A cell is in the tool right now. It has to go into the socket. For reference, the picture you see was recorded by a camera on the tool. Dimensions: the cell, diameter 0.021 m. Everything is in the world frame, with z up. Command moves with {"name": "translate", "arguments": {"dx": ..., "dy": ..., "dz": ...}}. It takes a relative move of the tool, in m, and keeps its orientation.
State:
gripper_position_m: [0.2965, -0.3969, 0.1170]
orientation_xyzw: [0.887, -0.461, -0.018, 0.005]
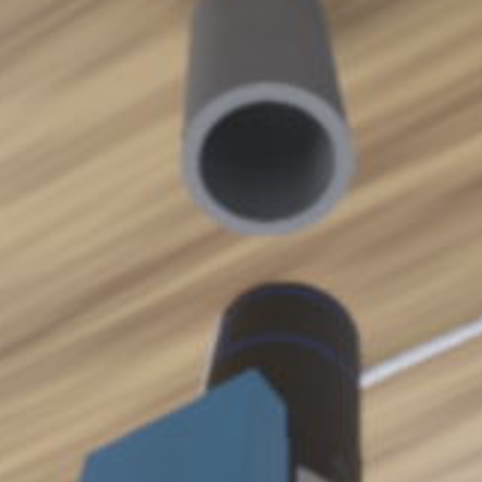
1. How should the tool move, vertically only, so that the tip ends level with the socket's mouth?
{"name": "translate", "arguments": {"dx": 0.0000, "dy": 0.0000, "dz": -0.0444}}

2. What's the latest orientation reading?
[0.887, -0.461, -0.018, 0.005]
